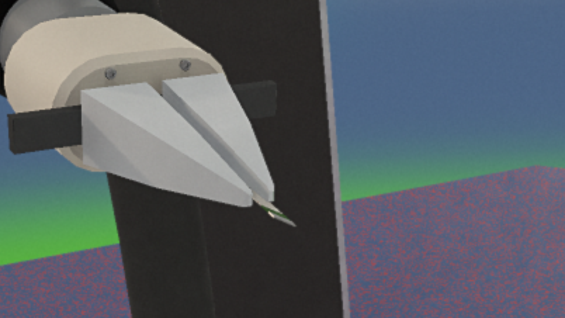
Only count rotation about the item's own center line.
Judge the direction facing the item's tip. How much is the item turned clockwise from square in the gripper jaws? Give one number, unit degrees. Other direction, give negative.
30
